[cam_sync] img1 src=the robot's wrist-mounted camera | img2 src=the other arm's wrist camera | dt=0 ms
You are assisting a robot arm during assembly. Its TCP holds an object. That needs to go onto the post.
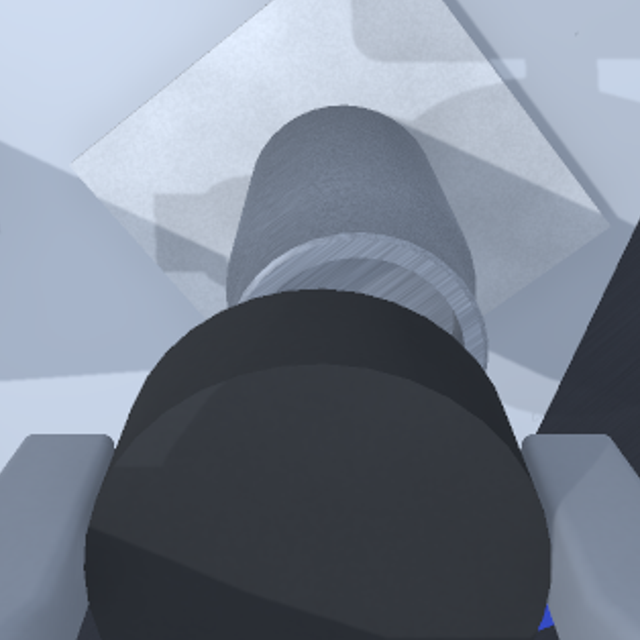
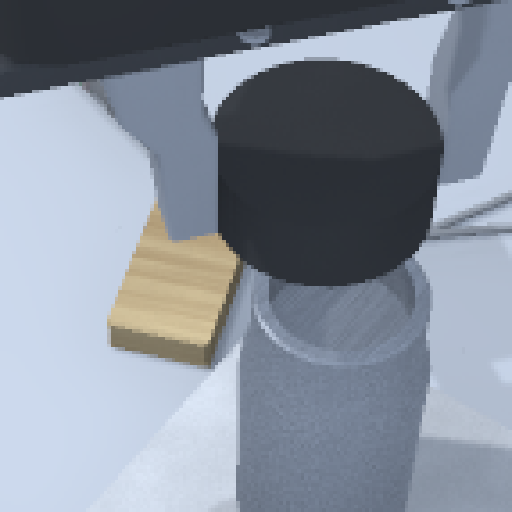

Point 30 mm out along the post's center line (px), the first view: (369, 495)
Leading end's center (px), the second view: (321, 201)
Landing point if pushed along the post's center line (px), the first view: (317, 351)
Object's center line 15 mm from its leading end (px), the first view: (317, 566)
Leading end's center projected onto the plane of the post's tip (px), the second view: (314, 293)
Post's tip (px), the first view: (357, 359)
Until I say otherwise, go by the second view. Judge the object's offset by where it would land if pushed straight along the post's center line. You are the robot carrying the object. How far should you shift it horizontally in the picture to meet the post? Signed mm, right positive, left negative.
+5.5 mm
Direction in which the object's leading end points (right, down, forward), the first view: [0.00, -0.25, 0.97]
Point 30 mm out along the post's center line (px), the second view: (351, 190)
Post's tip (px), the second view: (341, 292)
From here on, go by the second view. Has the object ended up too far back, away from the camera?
No
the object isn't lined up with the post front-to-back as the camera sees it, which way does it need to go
back, away from the camera
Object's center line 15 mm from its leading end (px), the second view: (326, 145)
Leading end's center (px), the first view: (317, 468)
